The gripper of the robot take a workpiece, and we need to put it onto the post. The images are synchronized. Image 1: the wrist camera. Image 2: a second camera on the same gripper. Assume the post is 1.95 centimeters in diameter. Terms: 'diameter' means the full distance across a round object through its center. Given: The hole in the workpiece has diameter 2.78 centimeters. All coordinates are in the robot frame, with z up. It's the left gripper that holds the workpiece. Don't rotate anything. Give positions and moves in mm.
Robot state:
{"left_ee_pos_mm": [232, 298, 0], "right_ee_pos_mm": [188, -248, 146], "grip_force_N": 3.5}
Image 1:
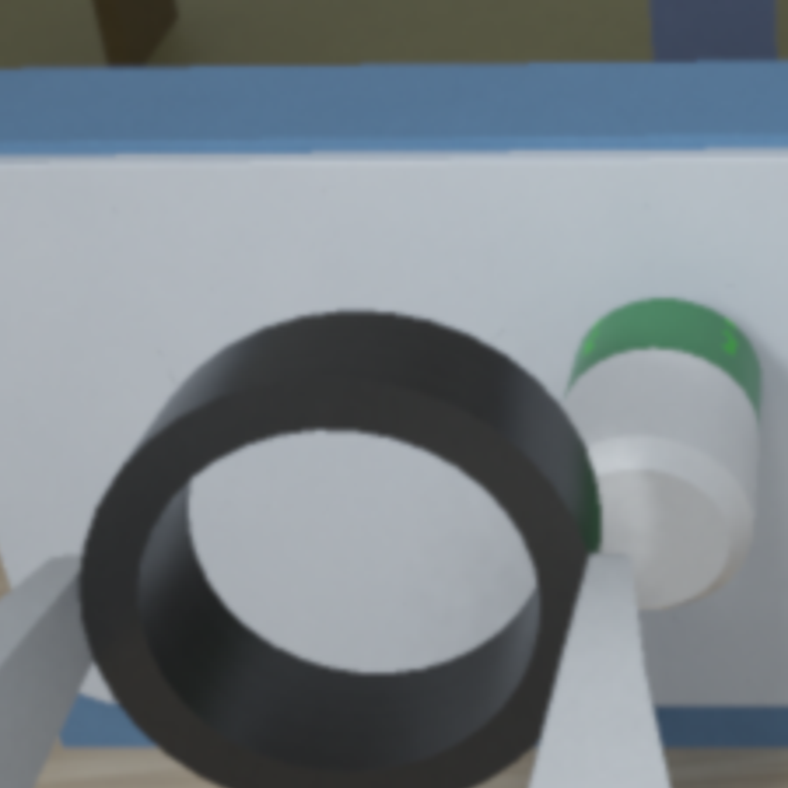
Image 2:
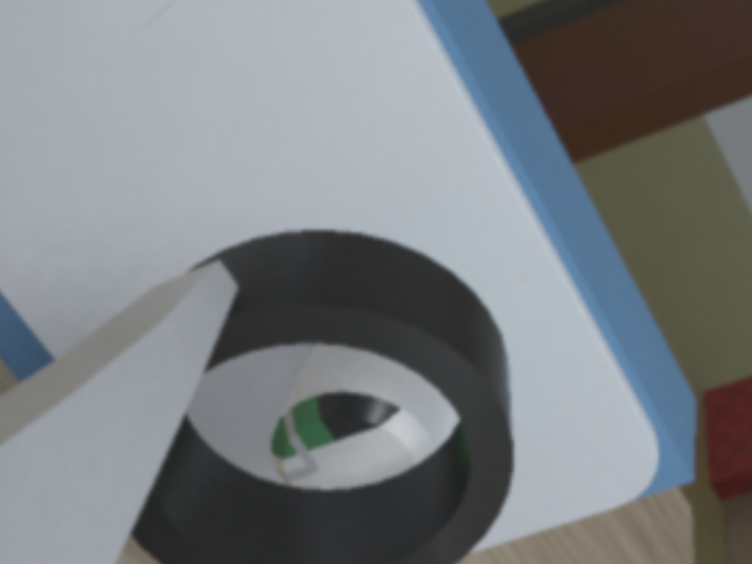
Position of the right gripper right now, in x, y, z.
[188, -248, 146]
